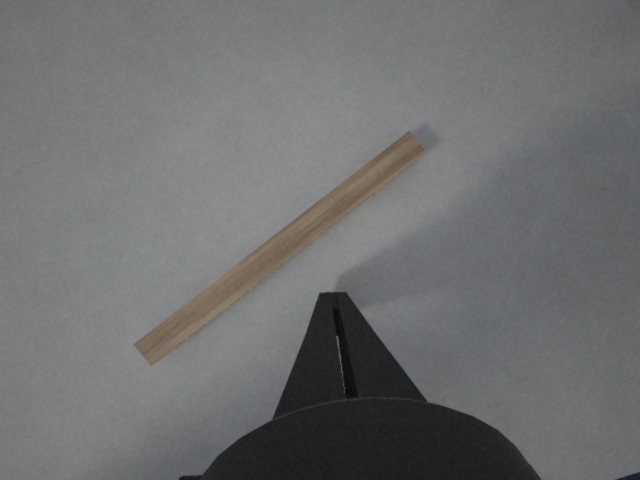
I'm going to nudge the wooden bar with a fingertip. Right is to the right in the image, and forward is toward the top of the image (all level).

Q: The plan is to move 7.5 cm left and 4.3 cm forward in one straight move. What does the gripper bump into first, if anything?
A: The wooden bar

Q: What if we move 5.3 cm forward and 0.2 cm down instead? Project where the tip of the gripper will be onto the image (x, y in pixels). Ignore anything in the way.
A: [332, 219]

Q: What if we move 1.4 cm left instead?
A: [309, 304]

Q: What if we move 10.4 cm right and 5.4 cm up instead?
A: [613, 340]

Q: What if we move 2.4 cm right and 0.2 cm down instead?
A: [370, 302]
